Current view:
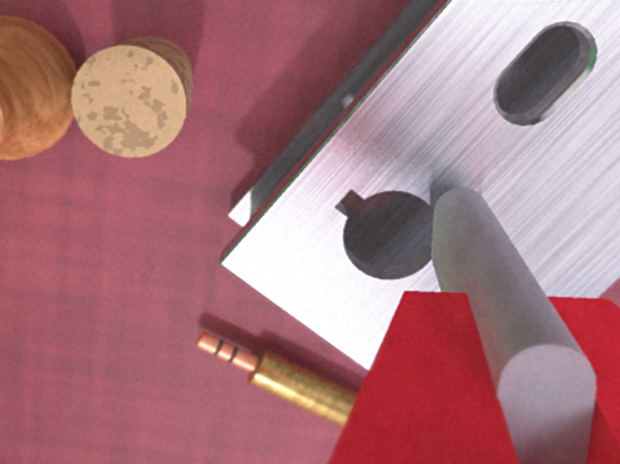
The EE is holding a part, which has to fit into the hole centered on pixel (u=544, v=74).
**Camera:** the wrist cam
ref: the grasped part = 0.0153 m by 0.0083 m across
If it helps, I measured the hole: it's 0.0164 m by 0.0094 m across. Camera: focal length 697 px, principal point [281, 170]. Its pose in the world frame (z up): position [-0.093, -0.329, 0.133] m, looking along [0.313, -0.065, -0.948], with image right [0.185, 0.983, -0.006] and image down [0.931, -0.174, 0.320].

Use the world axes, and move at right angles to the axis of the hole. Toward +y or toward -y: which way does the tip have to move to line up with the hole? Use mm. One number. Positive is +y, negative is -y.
16.7
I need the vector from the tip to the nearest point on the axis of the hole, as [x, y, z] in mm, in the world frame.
[-21.4, 16.7, 0.0]
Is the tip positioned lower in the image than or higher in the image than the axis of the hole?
lower
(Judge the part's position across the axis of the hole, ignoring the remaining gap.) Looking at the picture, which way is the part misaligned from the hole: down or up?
Down
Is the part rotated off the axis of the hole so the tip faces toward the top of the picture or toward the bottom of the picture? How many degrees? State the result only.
down, 4°
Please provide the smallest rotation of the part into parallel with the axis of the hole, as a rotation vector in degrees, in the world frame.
[-4, 5, 0]
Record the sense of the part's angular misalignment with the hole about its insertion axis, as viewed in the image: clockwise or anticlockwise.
anticlockwise
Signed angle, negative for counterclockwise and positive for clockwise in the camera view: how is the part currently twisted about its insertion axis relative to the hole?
-39°
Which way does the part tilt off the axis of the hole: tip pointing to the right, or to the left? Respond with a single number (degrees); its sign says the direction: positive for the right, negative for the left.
5
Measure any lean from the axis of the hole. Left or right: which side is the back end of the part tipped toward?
Left
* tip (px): [459, 234]
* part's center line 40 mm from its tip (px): [519, 368]
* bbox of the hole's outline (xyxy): [497, 25, 592, 121]
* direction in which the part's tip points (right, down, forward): [0.09, -0.25, 0.96]
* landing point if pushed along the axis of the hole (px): [451, 220]
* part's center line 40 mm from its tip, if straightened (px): [551, 392]
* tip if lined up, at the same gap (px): [558, 82]
